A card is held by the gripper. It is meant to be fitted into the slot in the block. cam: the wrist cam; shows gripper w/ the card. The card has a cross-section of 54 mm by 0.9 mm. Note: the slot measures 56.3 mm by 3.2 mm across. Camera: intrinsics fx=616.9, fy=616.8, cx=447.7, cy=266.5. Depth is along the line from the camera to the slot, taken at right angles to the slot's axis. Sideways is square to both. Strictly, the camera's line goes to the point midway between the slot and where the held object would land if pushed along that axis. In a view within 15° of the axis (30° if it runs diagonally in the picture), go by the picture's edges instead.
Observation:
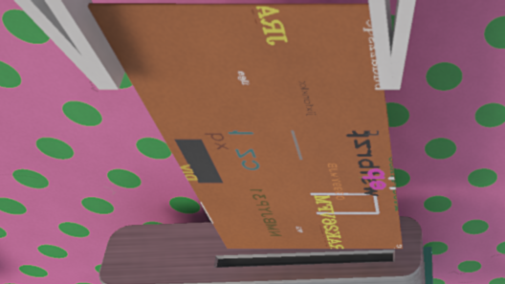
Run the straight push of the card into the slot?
Not yet. Roll the card 2° counterclockwise, as seen from its rear end. Shift the card 4.1 mm left and 2.8 mm away from the camera. Then guide it straight in.
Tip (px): (315, 247)
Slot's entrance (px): (305, 258)
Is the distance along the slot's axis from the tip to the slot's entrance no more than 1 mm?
No
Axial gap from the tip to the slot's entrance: 8.2 mm
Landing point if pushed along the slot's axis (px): (319, 261)
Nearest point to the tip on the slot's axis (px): (299, 245)
